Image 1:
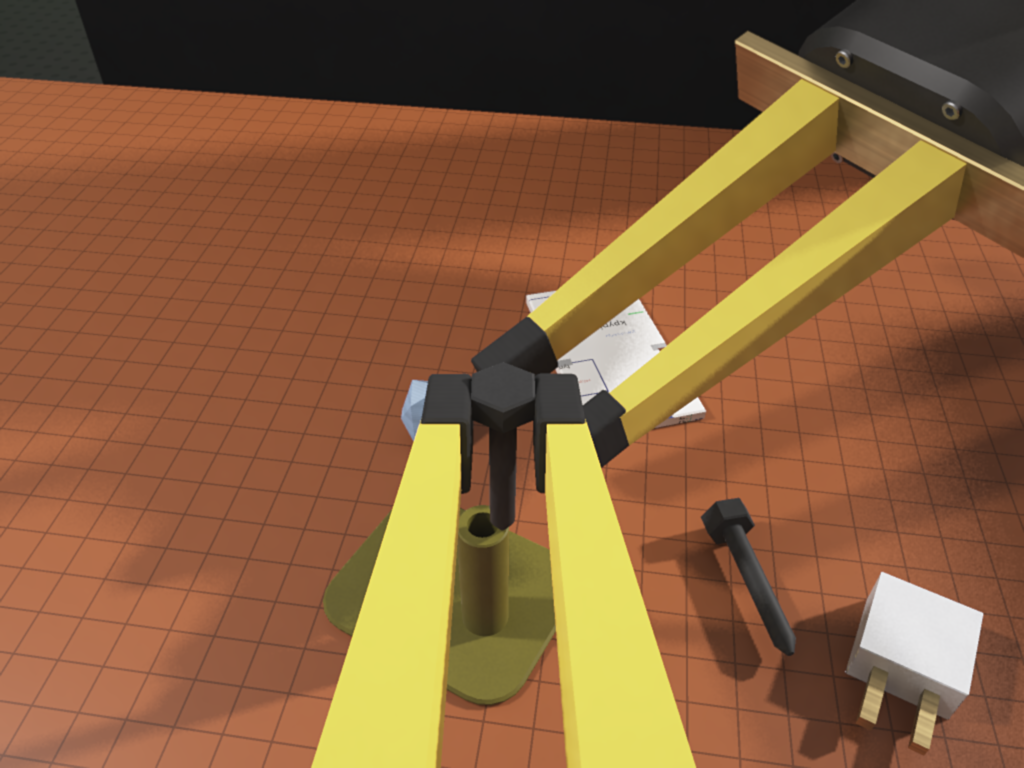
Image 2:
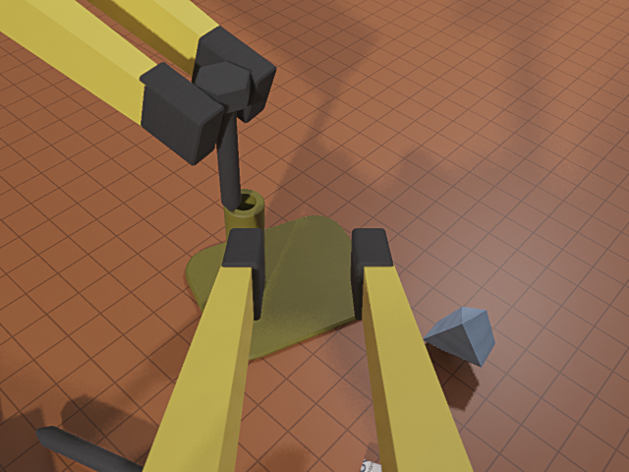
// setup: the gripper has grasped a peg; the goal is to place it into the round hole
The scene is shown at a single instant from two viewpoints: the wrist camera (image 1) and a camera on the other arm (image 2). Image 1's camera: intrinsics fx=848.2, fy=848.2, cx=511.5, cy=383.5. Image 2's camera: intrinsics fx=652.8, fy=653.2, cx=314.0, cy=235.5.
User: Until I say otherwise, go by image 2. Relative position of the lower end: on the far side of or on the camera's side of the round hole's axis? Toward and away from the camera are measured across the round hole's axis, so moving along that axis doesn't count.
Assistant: Camera's side
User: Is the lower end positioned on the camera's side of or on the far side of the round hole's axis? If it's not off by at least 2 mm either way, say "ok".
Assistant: Camera's side
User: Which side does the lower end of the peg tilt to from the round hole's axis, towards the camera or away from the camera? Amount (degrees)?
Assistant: 0 degrees
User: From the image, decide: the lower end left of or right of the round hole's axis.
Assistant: Left
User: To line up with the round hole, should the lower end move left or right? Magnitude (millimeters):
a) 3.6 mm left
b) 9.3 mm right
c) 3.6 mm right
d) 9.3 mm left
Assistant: c
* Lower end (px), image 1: (502, 527)
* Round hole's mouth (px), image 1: (482, 524)
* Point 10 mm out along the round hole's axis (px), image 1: (481, 497)
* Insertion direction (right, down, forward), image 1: [-0.01, 0.73, 0.69]
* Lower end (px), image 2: (232, 209)
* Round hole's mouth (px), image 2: (243, 202)
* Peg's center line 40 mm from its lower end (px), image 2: (223, 95)
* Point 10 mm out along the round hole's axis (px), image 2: (242, 176)
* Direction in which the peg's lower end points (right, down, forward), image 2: [-0.04, 0.68, 0.73]
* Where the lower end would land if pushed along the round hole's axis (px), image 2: (232, 209)
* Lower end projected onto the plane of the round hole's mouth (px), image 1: (502, 527)
